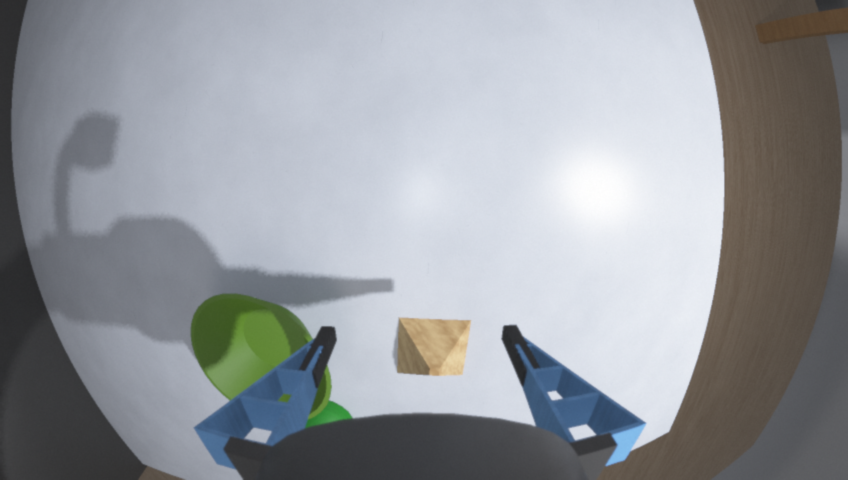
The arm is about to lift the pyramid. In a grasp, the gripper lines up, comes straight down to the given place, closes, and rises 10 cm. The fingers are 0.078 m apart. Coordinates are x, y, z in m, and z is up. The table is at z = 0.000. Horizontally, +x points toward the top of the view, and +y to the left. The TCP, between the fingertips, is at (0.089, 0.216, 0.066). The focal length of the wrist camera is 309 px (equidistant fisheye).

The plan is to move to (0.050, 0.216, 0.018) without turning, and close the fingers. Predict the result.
The fingers miss it, and close on air.

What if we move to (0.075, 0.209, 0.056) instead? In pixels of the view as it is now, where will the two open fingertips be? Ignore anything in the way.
(356, 346) and (506, 344)

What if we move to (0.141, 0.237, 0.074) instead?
(270, 230) and (464, 228)

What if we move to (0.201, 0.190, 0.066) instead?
(383, 75) and (571, 87)

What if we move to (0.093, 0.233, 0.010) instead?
(329, 279) and (452, 279)
